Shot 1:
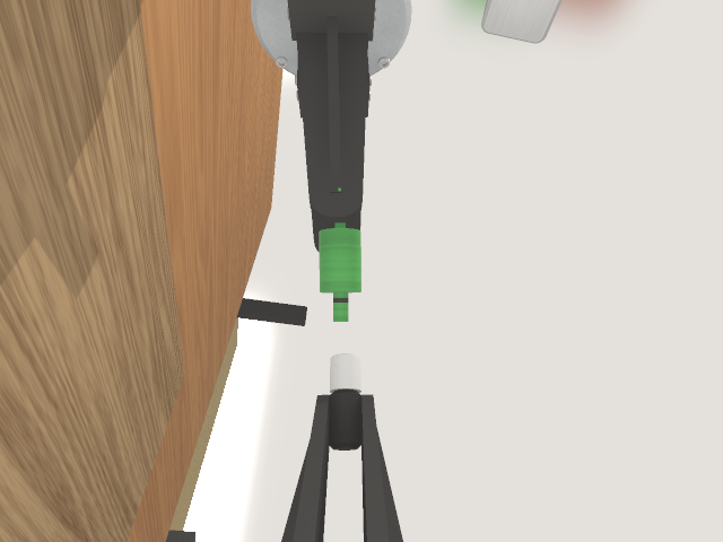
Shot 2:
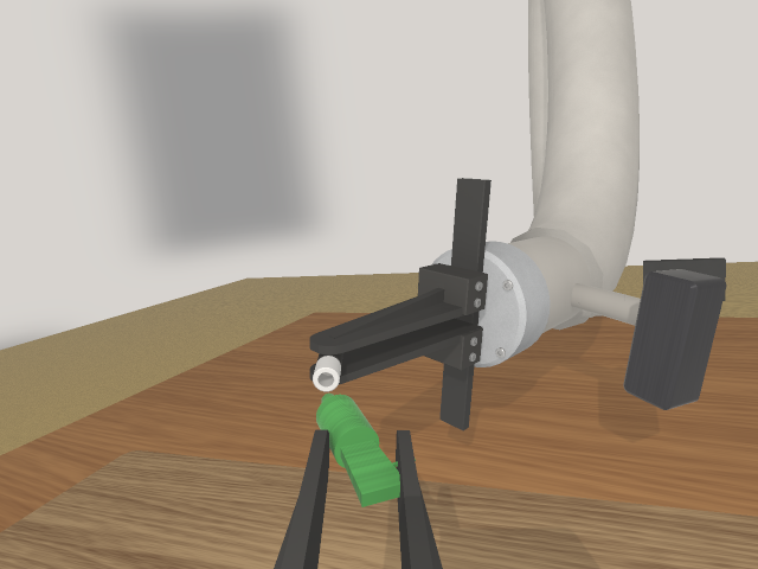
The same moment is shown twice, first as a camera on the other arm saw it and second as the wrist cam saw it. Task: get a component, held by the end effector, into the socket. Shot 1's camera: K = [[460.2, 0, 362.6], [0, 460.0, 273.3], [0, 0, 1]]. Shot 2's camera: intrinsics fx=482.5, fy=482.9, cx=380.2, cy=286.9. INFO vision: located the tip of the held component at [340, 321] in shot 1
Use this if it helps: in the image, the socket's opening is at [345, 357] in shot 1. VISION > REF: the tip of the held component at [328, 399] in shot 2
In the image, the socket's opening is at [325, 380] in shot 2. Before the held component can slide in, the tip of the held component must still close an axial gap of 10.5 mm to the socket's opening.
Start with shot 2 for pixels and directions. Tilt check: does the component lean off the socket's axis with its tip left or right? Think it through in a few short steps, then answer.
Tip at [328, 399]
30 mm back along its center line: [360, 453]
If it were straight, that would be at [317, 456]
The difference has a component of 41.7 px right
At about 3.83 px/mm, that's 41.7 / 3.83 = 10.9 mm
Its tail end leans asin(10.9 / 30) = 21° that way, so its tip points left
Final answer: left
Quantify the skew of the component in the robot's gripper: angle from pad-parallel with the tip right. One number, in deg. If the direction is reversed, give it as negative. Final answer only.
-22
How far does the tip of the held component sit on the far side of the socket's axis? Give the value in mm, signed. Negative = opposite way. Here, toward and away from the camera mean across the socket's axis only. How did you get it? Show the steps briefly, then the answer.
Shot 2: tip at [328, 399], socket at [325, 380]
Shot 1: tip at [340, 321], socket at [345, 357]
Let g be the gap along the axis, d the offset away from shot 2's camera, and s the offset to the right in shot 2
s ≈ 1.9 mm
In shot 2 it looks 5.8 mm out along the axis: 0.45 g + 0.89 d - 0.01 s = 5.8
In shot 1 it looks 10.6 mm out along the axis: 0.96 g - 0.05 d + 0.27 s = 10.6
Solving: g = 10.6 mm, d = 1.2 mm
Final answer: 1.2
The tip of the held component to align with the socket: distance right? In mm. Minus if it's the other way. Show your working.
Tip at [328, 399], socket at [325, 380]
Gap along the axis ≈ 10.5 mm
Pushed straight in, it lands at [330, 384]
Its miss has a component of 5.7 px right
Scale that way ≈ 2.96 px/mm
Offset = 5.7 / 2.96 = 1.9 mm
Final answer: -1.9
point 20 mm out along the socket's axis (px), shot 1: [346, 295]
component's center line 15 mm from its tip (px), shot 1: [340, 272]
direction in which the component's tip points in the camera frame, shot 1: [0.01, 1.00, -0.08]
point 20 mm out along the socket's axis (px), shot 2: [319, 410]
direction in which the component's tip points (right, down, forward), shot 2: [-0.38, -0.27, 0.88]
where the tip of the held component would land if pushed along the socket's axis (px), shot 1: [340, 355]
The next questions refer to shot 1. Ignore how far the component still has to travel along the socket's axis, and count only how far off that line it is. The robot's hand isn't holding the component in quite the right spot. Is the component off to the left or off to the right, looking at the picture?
It's off to the left.
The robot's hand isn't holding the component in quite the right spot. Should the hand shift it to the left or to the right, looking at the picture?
It should shift it to the right.
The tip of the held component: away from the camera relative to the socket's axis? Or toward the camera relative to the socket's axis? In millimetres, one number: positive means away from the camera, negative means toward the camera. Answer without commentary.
-1.6
